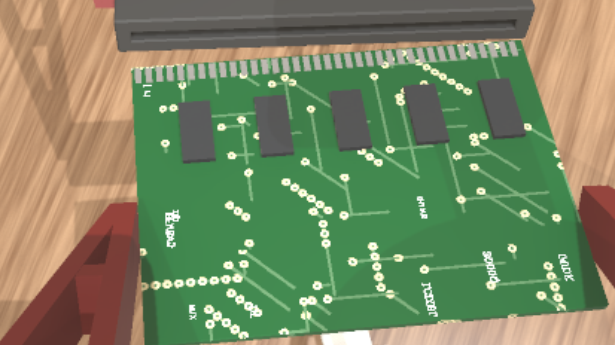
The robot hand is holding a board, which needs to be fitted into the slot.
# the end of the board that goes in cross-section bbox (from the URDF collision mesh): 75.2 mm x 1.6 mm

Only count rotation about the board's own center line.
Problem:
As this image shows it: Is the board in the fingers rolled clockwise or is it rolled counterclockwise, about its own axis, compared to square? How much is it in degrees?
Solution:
0 degrees

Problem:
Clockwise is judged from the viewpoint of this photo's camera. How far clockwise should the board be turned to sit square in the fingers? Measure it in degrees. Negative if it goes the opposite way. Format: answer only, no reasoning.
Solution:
0
